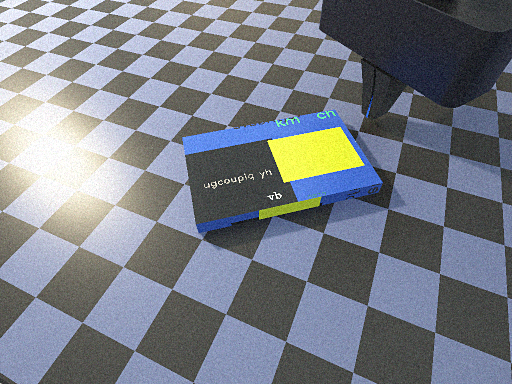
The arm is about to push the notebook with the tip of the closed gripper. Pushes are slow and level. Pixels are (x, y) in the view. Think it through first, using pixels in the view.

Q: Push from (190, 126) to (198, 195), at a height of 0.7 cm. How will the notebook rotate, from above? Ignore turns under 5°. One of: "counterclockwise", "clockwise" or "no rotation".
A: Center of mass: (275, 163)
Looking along the push, its line passes 5.9 cm right of the center of mass.
Pushing on the right turns it counterclockwise.
Answer: counterclockwise
